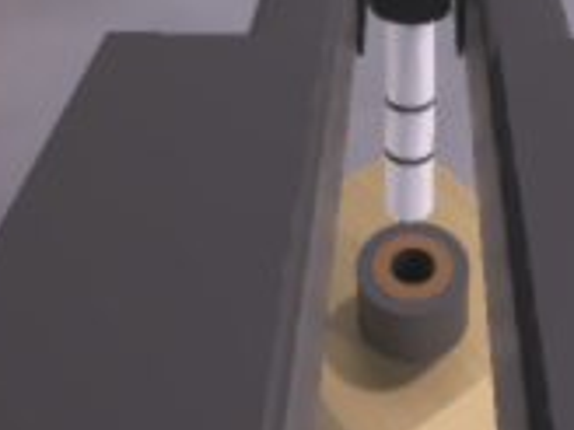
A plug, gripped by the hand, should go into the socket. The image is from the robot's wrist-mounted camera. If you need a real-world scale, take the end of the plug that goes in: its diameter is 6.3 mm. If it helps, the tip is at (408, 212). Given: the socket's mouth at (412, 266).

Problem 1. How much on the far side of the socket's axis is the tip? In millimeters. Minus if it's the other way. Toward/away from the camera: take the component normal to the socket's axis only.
-8

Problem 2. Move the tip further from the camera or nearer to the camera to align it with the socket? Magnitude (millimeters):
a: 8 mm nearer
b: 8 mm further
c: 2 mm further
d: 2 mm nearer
b

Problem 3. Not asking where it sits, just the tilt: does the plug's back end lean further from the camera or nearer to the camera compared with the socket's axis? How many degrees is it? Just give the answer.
10° further

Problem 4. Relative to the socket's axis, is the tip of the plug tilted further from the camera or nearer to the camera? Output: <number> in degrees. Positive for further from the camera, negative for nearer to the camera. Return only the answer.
-10

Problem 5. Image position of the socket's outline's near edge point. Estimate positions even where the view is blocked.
(412, 285)

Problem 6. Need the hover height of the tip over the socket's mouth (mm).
18

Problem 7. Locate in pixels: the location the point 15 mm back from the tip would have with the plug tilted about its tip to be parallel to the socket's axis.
(408, 123)
